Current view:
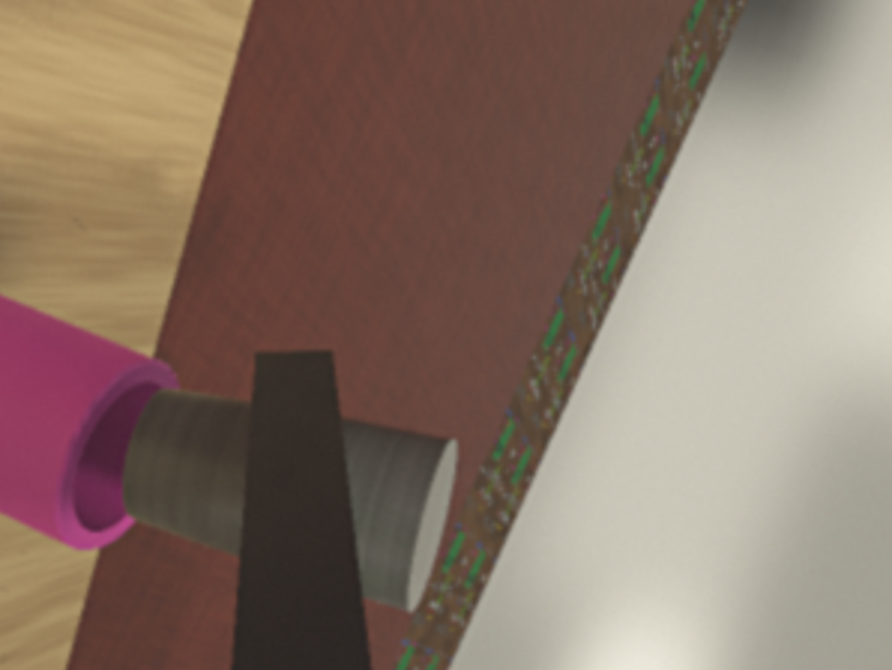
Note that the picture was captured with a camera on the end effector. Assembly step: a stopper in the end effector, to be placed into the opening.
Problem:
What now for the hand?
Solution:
Swing the stopper's rear end 9° down in the image and 7° towards the camera, pivoting on its tip. Shift the stopper 1.5 mm down in the image and 1.1 mm away from the camera. Then slide it straight in.

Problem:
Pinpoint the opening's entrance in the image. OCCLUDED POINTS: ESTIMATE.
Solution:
[124, 457]

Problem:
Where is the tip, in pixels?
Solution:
[151, 453]

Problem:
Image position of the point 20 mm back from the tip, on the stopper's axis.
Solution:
[334, 500]

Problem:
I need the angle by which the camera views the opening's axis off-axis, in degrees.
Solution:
62

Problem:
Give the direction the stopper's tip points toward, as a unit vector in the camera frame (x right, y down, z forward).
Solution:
[-0.95, -0.23, 0.19]

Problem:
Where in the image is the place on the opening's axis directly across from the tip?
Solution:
[150, 469]
